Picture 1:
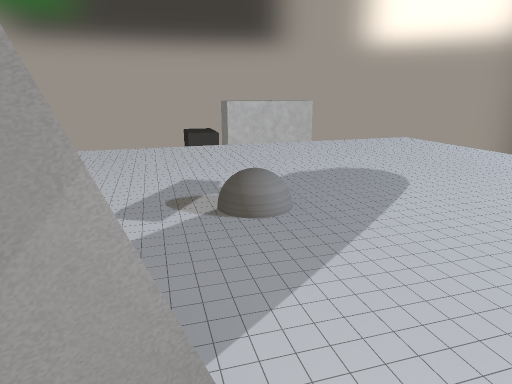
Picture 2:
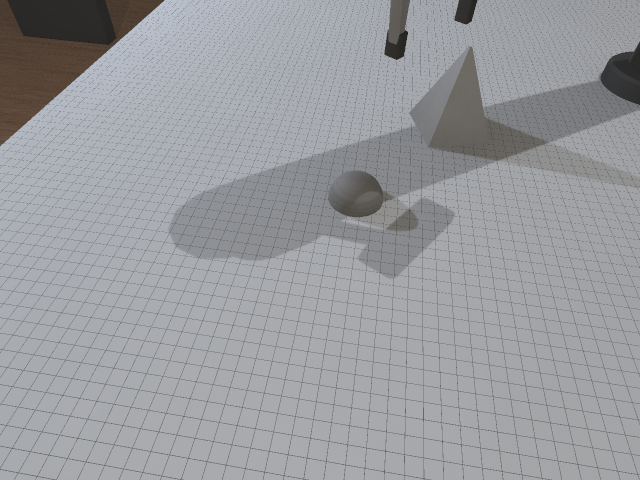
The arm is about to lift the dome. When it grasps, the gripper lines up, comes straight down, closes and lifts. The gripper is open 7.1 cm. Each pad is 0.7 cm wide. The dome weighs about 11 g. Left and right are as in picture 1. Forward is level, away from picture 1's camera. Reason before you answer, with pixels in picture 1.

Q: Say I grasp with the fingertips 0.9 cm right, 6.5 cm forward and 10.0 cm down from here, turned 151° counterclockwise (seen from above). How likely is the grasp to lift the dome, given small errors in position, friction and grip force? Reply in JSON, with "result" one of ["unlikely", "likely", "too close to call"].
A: Open fingertips: (182, 201) and (277, 179)
Their height above the table: 0.5 cm
Way in: clear.
The fingers overlap it by 0.9 cm from their tips.
They meet a corner or a slope.
That's too steep for friction to hold.
Answer: {"result": "unlikely"}
